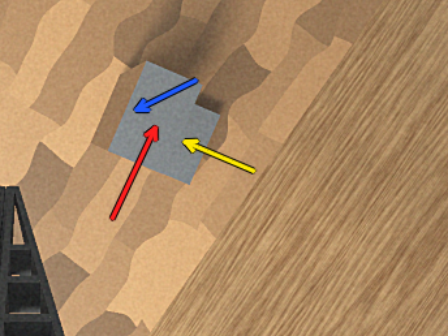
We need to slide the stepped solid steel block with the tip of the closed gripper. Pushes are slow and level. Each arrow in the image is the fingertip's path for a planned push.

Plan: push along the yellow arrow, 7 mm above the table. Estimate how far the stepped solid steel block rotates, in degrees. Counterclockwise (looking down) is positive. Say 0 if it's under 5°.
0
